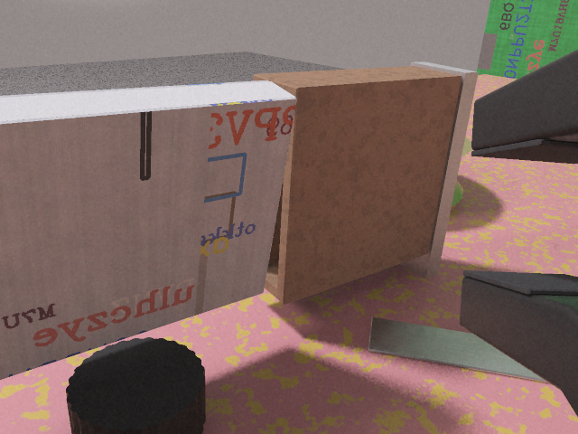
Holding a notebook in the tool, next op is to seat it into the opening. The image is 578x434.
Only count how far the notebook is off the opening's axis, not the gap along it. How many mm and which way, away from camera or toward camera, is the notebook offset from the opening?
16 mm toward the camera.
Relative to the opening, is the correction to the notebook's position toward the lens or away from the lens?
Away from the lens
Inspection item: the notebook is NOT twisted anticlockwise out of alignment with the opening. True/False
True
